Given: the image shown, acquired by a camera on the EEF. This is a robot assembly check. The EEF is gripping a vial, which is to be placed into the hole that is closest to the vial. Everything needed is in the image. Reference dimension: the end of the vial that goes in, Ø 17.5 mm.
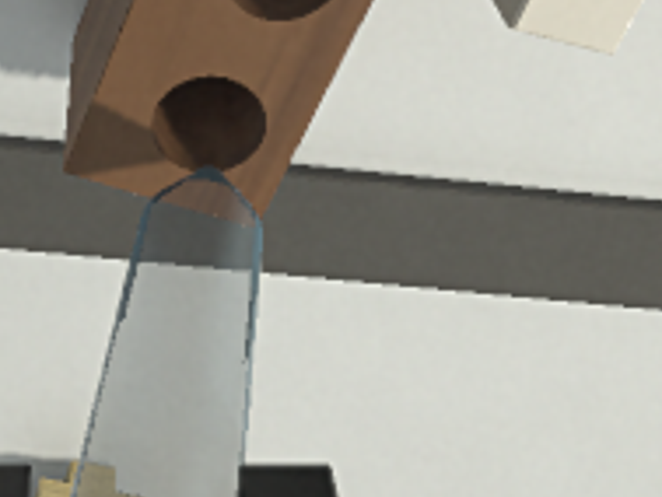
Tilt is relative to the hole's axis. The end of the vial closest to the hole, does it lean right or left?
It leans right.

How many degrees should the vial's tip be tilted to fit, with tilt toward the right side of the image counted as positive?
-7°

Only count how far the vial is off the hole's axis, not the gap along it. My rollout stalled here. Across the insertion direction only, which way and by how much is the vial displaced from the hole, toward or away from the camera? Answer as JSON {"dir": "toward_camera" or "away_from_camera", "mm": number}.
{"dir": "away_from_camera", "mm": 5.2}

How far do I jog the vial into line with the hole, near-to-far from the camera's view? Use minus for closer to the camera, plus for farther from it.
-5.2 mm

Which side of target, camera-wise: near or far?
Far.

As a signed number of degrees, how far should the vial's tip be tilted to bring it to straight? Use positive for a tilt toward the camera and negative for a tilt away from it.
+6°

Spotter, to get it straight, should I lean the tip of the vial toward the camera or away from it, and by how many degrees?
Toward the camera, 6°

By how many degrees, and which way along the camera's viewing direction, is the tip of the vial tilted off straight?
6° away from the camera
